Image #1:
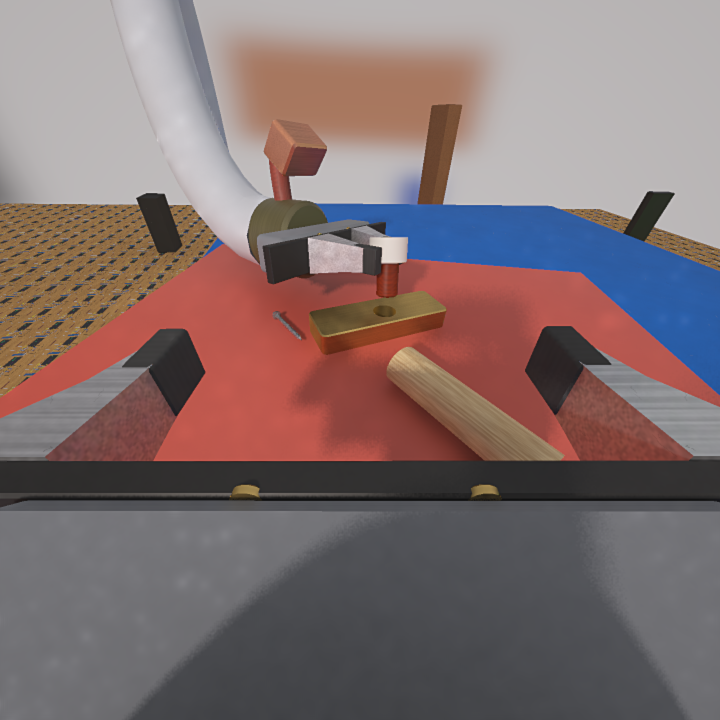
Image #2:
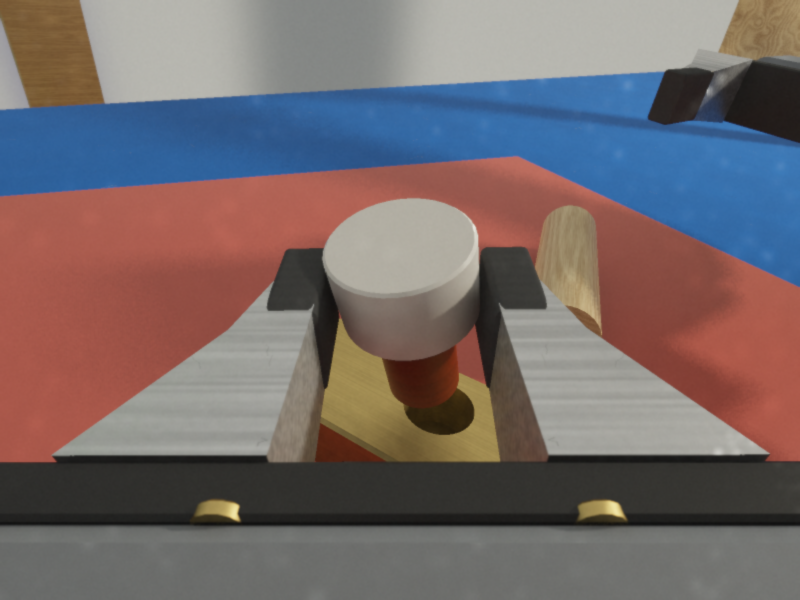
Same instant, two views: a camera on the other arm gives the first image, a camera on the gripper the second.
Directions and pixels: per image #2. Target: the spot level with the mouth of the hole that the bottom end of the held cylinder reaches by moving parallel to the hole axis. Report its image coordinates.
[419, 411]

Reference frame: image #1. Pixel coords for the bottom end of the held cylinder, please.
[386, 296]

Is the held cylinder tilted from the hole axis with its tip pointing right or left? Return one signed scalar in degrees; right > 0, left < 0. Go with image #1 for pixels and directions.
4

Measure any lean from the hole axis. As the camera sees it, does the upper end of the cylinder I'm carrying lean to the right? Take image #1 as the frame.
No

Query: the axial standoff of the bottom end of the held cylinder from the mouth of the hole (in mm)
9.6 mm

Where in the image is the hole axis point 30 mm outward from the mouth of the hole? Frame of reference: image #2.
[458, 300]

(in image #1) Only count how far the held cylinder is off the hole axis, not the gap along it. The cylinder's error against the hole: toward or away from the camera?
Away

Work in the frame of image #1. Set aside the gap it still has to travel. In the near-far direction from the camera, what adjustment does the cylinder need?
Move it nearer the camera.

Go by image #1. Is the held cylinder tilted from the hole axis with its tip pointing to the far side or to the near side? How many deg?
Near side, 17°

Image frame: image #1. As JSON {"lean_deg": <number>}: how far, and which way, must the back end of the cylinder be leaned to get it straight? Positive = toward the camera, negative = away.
{"lean_deg": 17}

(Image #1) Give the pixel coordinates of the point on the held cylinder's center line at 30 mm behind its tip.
[388, 251]

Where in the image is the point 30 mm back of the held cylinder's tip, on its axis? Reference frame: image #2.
[406, 281]

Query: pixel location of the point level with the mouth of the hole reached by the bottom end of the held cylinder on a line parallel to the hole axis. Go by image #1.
[385, 307]

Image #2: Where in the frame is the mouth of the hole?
[439, 406]

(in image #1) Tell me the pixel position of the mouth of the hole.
[384, 311]

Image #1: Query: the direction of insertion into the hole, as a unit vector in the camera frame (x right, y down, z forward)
[-0.04, 0.77, 0.64]

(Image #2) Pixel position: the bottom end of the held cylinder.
[424, 380]

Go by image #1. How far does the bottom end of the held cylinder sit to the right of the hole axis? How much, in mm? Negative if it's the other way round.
0.5

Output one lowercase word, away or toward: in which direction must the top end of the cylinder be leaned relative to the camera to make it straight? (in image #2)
away

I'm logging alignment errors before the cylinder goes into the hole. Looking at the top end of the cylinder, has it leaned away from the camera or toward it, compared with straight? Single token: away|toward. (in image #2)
toward
